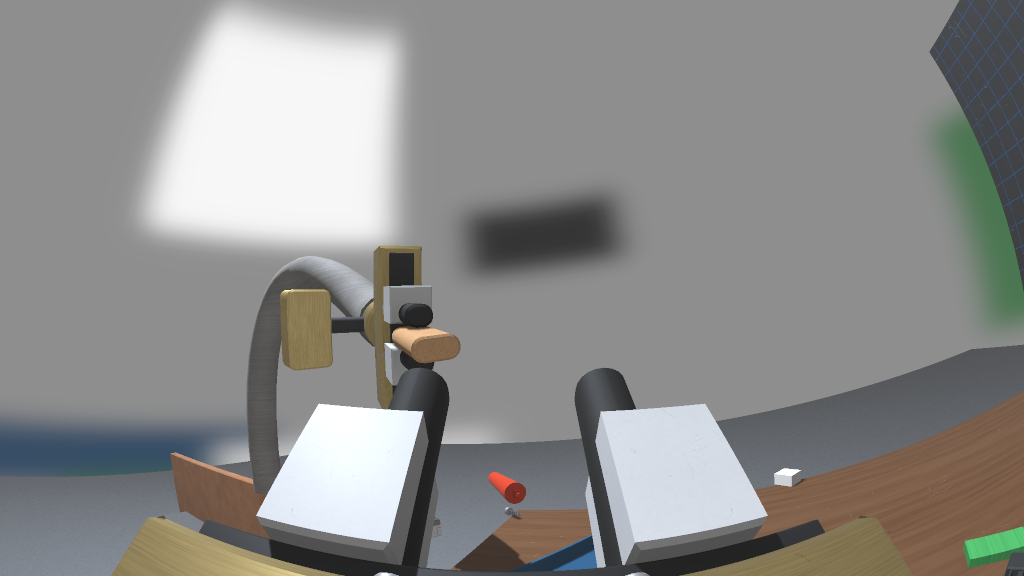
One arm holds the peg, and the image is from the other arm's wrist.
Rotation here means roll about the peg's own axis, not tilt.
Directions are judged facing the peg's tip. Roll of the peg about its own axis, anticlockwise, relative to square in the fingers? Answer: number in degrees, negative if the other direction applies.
+5
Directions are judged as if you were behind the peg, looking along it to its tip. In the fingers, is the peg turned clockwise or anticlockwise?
clockwise
